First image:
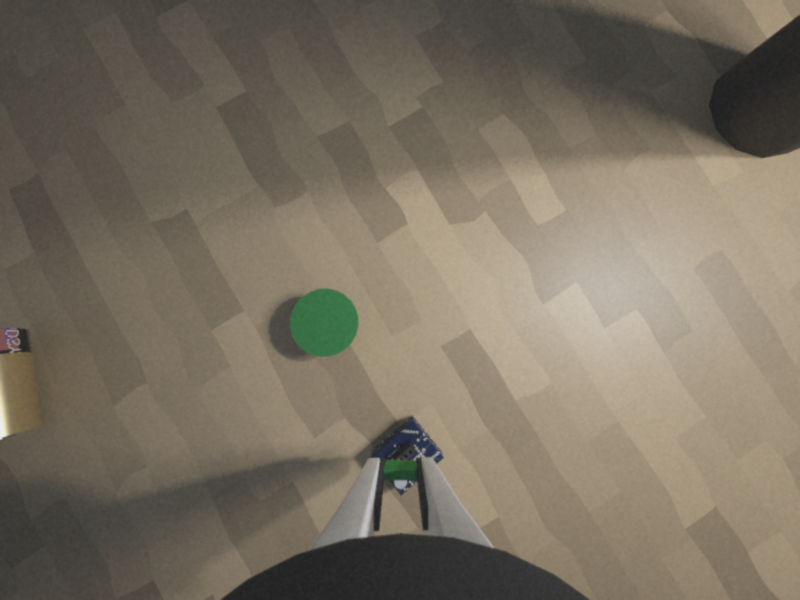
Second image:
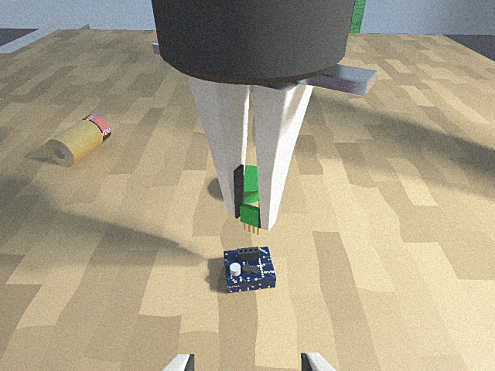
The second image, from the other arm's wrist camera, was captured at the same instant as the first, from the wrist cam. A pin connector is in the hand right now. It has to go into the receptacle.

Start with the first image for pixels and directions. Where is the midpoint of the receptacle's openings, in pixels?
x=402, y=458
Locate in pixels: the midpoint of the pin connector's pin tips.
x=402, y=459
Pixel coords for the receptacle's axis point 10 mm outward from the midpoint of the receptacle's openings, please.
x=403, y=466
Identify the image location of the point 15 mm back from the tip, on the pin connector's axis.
x=400, y=470
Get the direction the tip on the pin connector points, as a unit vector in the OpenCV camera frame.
[0.07, 0.17, 0.98]
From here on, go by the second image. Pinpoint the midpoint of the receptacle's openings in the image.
x=248, y=250
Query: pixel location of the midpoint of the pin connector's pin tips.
x=251, y=232
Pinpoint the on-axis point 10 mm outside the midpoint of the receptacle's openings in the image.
x=248, y=240
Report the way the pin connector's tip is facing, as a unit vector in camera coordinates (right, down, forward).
[0.01, 0.86, 0.51]
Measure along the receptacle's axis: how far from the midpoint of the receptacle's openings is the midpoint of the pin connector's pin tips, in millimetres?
13.4 mm
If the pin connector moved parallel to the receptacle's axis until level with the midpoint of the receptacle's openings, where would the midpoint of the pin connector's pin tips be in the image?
x=251, y=245
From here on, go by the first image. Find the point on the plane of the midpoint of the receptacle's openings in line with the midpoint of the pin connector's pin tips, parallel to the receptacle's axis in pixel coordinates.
x=401, y=449
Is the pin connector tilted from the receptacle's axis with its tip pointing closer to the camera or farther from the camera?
Farther
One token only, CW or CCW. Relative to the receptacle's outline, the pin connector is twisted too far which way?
CW
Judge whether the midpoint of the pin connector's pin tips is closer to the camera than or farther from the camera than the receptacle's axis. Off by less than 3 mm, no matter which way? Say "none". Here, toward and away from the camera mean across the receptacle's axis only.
Closer
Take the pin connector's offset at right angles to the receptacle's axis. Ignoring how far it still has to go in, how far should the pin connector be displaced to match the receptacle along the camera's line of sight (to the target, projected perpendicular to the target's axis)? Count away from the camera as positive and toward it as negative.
+5.2 mm
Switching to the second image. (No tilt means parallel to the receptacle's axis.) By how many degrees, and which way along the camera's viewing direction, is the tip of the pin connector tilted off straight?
7° toward the camera
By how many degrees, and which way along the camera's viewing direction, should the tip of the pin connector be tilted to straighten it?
7° away from the camera
